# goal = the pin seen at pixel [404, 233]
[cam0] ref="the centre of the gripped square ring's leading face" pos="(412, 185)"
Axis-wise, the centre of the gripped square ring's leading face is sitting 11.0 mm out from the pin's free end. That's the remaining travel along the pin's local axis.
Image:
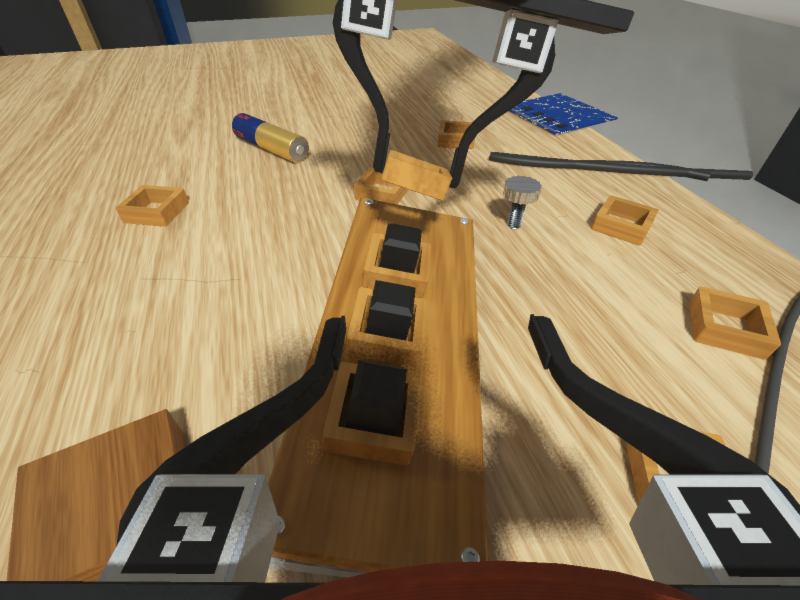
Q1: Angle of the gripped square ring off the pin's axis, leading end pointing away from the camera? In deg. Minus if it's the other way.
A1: -20
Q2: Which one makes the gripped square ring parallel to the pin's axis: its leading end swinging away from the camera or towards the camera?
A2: away
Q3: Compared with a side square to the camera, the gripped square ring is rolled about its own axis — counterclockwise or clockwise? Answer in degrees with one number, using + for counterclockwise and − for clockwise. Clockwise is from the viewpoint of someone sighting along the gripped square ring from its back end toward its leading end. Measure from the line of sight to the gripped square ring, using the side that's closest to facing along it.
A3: 3
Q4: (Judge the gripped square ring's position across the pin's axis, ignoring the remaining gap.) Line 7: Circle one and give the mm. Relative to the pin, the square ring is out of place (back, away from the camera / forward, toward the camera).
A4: Back, away from the camera, 20.7 mm
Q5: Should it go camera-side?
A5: Yes.
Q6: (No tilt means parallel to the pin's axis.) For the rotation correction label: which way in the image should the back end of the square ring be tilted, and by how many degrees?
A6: Left, 7°
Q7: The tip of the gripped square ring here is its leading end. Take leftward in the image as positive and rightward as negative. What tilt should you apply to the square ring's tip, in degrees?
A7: -7°
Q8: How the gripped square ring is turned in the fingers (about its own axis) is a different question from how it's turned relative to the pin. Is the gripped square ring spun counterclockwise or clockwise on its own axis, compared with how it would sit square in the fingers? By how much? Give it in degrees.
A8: 1 degree counterclockwise
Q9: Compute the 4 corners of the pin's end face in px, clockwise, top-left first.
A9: (392, 223), (418, 228), (416, 243), (389, 238)
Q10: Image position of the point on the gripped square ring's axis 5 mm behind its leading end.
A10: (416, 173)
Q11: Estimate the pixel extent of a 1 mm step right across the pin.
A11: 2.4
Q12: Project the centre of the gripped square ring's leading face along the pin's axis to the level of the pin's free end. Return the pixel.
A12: (408, 206)
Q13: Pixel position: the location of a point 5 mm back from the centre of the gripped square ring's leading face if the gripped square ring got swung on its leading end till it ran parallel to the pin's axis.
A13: (414, 174)
